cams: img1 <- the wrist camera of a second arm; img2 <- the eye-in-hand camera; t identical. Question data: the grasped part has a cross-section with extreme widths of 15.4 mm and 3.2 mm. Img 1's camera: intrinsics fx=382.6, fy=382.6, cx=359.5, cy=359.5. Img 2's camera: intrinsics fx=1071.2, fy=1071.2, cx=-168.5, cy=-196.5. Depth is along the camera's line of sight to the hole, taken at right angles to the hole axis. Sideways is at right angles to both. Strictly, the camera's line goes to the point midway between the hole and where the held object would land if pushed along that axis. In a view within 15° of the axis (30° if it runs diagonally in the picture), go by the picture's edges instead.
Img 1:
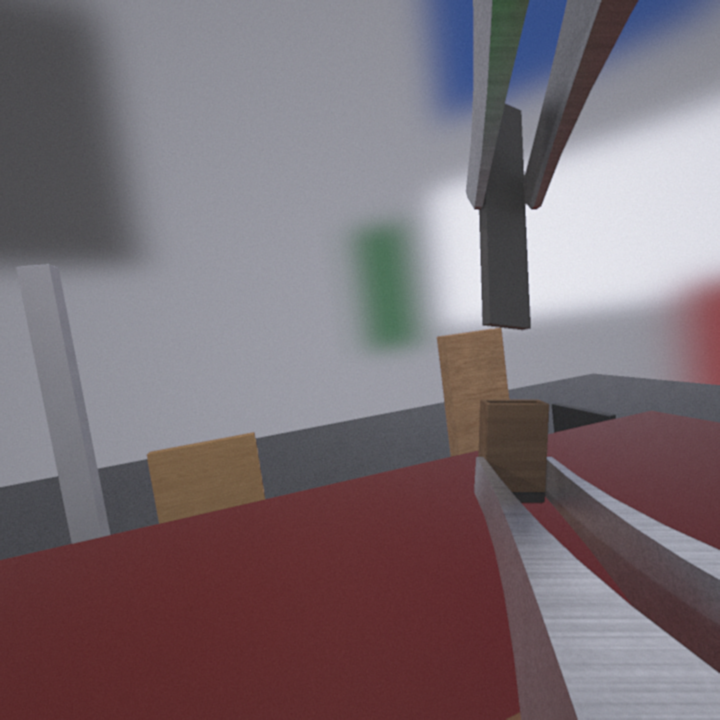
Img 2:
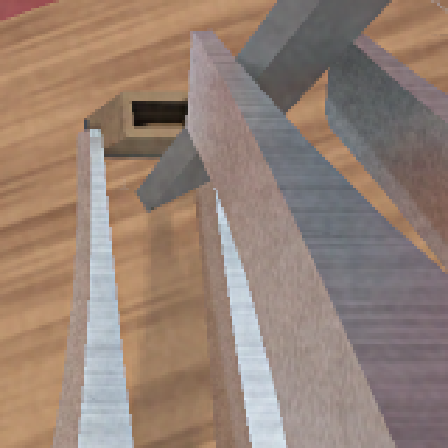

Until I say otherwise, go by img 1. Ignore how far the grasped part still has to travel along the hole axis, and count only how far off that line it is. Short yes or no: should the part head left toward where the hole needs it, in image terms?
No
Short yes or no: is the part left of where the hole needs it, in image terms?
Yes
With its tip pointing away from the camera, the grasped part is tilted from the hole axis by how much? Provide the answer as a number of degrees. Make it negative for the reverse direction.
-11
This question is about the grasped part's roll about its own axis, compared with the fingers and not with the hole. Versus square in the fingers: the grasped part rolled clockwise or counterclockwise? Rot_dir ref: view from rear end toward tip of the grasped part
counterclockwise
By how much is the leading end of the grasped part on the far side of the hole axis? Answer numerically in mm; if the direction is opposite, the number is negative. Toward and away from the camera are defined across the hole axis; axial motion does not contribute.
-15.1
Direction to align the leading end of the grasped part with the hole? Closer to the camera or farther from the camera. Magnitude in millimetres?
farther, 15.1 mm
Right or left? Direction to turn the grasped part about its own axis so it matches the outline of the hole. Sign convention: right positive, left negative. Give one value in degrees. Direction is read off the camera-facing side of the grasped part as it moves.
-24
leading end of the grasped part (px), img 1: x=507, y=327
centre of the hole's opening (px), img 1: x=513, y=401
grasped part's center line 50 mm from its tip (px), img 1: x=500, y=163
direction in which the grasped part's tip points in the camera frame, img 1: [-0.01, 0.99, -0.11]
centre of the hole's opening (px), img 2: x=181, y=113
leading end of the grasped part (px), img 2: x=185, y=180
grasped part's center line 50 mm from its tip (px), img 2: x=305, y=38
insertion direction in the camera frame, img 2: [0.01, 0.41, 0.91]
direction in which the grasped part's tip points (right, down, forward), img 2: [0.00, 0.59, 0.81]
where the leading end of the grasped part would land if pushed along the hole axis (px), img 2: x=143, y=194
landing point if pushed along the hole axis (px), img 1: x=504, y=411
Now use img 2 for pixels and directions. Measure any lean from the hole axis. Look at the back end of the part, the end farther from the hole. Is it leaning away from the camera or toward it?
Away
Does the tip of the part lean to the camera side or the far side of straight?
It leans to the camera side, by 5°.
